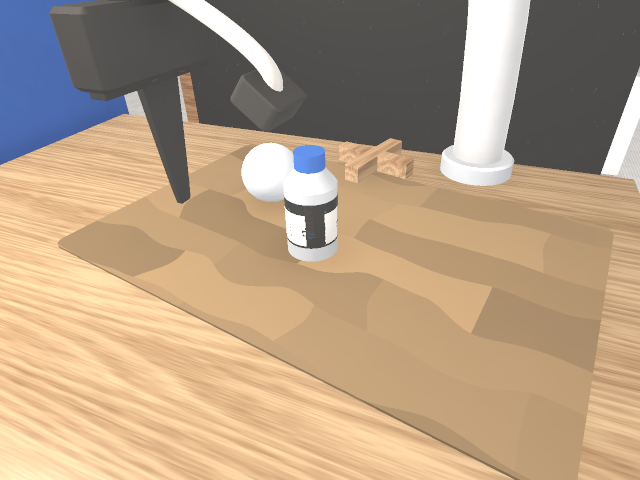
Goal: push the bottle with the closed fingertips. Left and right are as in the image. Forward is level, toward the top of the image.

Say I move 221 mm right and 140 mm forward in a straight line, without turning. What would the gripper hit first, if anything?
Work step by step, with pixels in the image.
Path of the gripper's tip: (184, 201) to (386, 143)
Height above the table: 41 mm to 41 mm
After 76 mm, a finger hits the ball at (254, 176).
Answer: The ball
